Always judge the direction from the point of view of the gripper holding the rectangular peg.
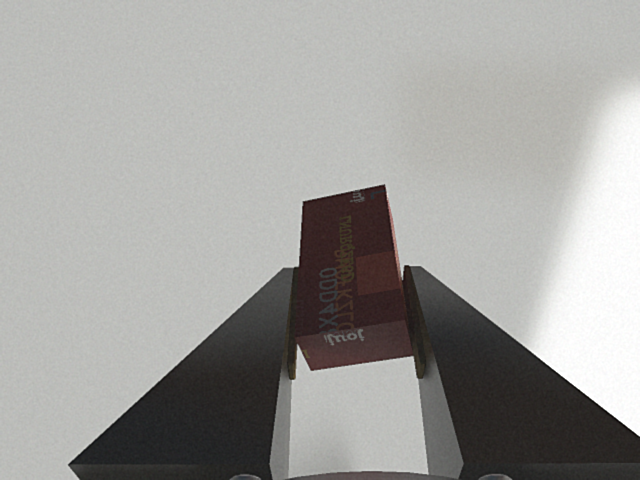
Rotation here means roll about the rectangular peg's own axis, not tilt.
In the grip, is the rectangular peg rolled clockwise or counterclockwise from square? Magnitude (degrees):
13° counterclockwise
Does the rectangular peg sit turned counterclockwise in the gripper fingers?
Yes
